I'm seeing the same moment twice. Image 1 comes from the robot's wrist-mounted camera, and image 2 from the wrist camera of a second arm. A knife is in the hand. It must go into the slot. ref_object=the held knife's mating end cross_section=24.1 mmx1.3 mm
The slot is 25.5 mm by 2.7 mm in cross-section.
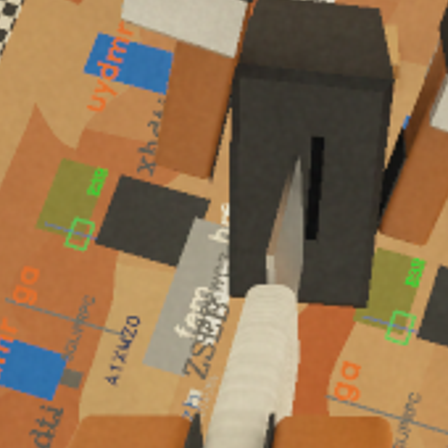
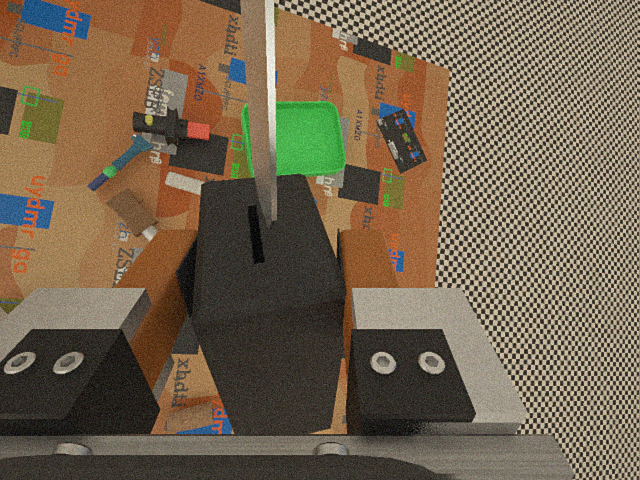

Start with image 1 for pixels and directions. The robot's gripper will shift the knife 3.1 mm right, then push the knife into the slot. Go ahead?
No. Swing the knife's rear end 2.9° away from the camera, pivoting on its tip. Turn it 6.0° clockwise, as seen from its rear end. Then make that move, and push it straight in.
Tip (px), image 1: [300, 197]
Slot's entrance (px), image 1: [314, 191]
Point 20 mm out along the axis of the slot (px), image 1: [312, 223]
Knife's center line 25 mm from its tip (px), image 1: [292, 234]
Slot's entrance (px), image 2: [255, 230]
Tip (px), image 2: [264, 214]
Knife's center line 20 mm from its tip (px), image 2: [261, 147]
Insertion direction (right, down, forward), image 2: [-0.03, 0.75, 0.66]
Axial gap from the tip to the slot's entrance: 5.3 mm
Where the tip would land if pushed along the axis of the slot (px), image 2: [266, 229]
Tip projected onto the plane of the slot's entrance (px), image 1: [301, 189]
